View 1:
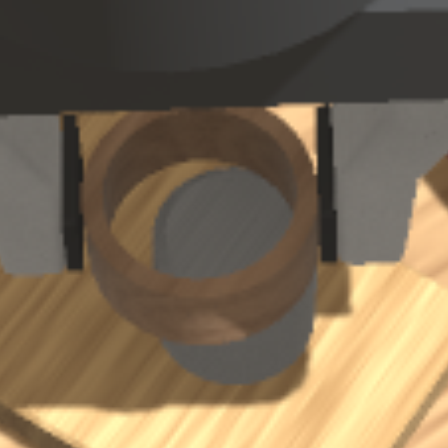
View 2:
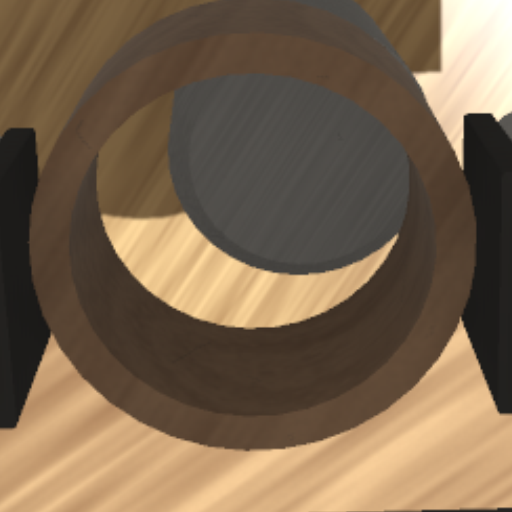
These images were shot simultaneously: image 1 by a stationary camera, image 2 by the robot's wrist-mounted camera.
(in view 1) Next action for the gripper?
Swing the gripped collar's rear end 2° right, pivoting on its leading end. Shift the gripped collar 5 mm right and 2 mm away from the camera. Then push it straight on.
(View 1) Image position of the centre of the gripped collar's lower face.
(203, 242)
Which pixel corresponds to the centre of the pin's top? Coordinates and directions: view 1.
(234, 232)
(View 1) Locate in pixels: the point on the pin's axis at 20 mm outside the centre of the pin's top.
(235, 165)
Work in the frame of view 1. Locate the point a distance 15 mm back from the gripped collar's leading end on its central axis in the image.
(199, 193)
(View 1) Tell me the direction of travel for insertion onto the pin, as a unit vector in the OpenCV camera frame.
[0.09, 0.54, 0.84]
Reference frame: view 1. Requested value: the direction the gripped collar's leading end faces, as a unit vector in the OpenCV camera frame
[0.13, 0.54, 0.83]
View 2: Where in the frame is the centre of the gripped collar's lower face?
(252, 184)
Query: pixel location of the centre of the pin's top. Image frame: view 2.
(303, 157)
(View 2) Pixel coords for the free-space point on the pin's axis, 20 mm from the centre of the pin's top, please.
(325, 243)
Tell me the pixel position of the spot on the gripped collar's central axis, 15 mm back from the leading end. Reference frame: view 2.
(252, 250)
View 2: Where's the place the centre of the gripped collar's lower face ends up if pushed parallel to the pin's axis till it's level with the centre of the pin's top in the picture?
(252, 181)
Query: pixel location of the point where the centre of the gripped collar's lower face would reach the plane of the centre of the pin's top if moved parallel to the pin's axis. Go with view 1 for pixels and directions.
(203, 245)
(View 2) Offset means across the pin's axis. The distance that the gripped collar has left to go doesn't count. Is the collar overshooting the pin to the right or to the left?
left
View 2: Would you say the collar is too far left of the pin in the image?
Yes
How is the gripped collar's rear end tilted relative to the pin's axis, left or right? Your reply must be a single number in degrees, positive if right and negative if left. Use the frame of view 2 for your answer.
-2
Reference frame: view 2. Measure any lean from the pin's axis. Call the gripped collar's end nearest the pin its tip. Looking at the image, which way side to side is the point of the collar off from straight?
Right
